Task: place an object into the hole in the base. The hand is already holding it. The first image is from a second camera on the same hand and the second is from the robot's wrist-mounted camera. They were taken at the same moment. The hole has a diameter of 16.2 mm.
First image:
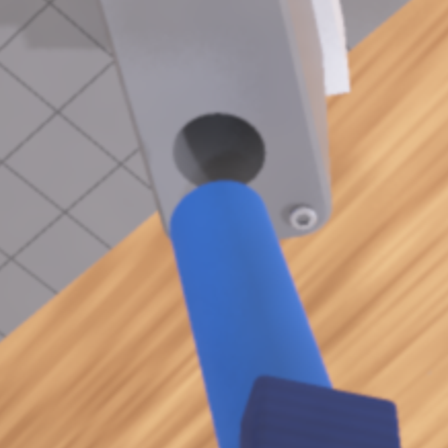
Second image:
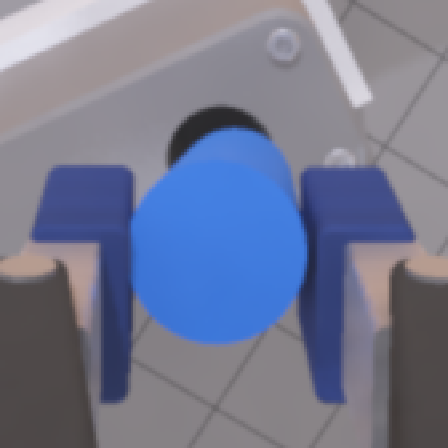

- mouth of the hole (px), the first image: (219, 152)
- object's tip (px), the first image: (218, 223)
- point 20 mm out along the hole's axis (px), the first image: (211, 222)
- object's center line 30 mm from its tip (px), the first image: (257, 351)
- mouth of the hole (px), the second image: (221, 158)
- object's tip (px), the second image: (235, 187)
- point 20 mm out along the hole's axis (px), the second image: (226, 200)
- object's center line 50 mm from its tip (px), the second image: (223, 225)
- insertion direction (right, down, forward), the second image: [-0.03, -0.11, 0.99]
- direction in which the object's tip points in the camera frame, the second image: [0.04, 0.11, 0.99]
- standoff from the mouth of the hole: 18 mm
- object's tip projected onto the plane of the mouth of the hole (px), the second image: (229, 150)
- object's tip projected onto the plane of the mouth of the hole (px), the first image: (224, 160)
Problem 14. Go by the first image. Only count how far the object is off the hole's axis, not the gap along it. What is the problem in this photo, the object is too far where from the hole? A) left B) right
B
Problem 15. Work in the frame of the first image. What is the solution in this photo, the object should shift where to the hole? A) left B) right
A
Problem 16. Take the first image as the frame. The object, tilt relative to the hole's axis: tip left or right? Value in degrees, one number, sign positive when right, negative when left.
-13
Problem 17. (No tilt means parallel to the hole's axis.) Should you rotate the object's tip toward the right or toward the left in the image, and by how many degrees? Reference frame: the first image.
Toward the right, 13°
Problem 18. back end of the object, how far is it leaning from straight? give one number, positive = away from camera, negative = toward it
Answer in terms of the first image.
-2°
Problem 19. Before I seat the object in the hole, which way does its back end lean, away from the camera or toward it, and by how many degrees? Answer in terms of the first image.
Toward the camera, by 2 degrees.
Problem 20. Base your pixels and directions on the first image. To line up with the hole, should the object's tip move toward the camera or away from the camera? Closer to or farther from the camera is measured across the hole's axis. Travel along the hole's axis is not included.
toward
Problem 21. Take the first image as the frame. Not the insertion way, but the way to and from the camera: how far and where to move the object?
1 mm closer to the camera
